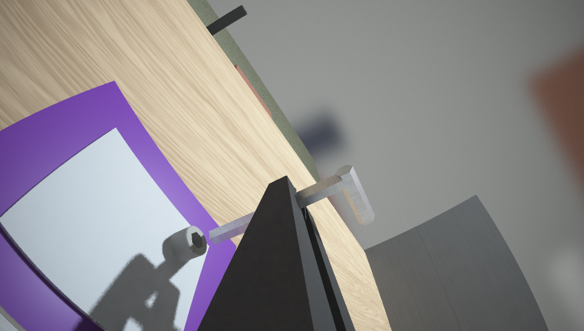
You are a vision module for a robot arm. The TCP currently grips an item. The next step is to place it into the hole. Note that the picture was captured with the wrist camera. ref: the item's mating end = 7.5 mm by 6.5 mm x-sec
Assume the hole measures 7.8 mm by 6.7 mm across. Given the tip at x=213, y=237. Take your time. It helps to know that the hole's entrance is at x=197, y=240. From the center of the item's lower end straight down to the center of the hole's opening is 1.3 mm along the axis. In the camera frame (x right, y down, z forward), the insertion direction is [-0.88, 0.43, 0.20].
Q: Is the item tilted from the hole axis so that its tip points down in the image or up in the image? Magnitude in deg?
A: 0°
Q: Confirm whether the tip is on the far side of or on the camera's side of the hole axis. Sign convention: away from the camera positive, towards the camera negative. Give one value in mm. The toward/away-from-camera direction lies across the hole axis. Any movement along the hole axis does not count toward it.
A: 10.3
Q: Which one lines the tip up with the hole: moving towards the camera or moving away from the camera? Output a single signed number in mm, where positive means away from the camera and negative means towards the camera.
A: -10.3
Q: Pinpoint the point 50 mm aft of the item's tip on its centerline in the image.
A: x=315, y=193
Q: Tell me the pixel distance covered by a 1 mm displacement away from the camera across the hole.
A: 1.4
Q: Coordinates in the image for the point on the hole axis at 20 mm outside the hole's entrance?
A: x=235, y=223
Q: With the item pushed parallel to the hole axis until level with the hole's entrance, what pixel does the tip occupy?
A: x=211, y=238
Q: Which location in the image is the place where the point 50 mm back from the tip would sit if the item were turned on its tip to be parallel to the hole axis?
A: x=315, y=193
